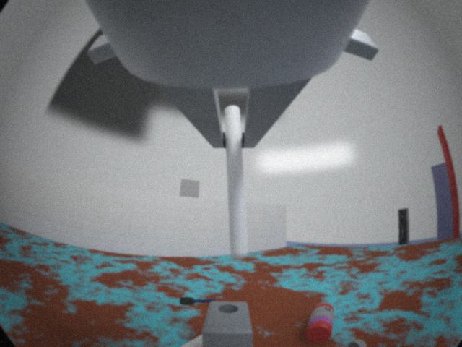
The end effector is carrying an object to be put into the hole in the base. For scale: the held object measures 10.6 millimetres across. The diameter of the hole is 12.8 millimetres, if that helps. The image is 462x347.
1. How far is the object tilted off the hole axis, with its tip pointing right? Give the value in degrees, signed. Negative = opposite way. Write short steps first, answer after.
Tip at (239, 258)
50 mm back along its center line: (235, 178)
If it were straight, that would be at (240, 178)
The difference has a component of 5.2 px left
At about 1.59 px/mm, that's 5.2 / 1.59 = 3.3 mm
Its tail end leans asin(3.3 / 50) = 4° that way, so its tip points right
Answer: 4

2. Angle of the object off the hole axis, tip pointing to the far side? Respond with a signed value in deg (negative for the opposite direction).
0
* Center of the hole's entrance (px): (228, 308)
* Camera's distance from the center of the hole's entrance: 12.4 cm
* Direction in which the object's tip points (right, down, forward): [0.05, 0.96, -0.27]
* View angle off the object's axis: 76°
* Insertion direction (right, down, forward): [-0.02, 0.96, -0.28]
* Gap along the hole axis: 35.6 mm
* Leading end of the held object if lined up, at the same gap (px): (229, 258)
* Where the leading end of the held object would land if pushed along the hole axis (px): (238, 308)
